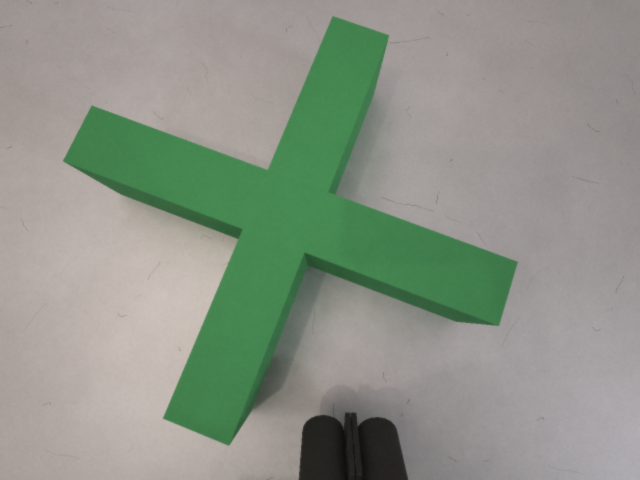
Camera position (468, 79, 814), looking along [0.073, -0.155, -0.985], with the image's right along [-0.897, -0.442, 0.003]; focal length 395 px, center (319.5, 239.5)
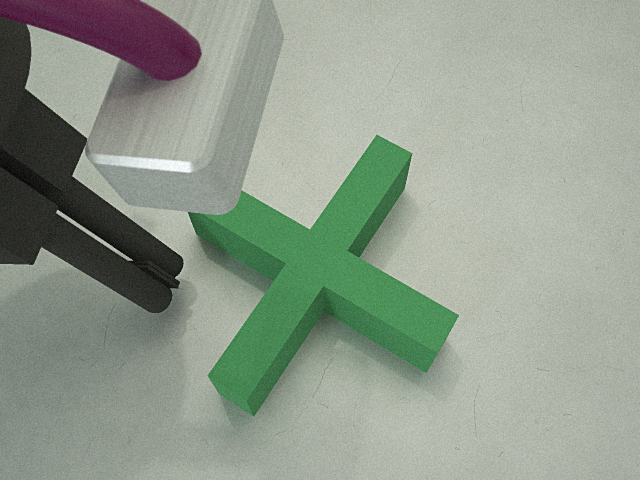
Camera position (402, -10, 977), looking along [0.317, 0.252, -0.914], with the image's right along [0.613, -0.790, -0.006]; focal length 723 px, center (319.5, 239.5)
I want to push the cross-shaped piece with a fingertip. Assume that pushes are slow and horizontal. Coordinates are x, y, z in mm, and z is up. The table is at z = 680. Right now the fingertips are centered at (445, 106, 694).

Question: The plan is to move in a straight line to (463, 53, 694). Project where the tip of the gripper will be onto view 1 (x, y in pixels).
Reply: (372, 237)

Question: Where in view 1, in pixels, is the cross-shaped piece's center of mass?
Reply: (289, 223)

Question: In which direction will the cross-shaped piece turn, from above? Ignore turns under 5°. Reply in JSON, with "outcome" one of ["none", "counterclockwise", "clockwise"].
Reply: {"outcome": "counterclockwise"}
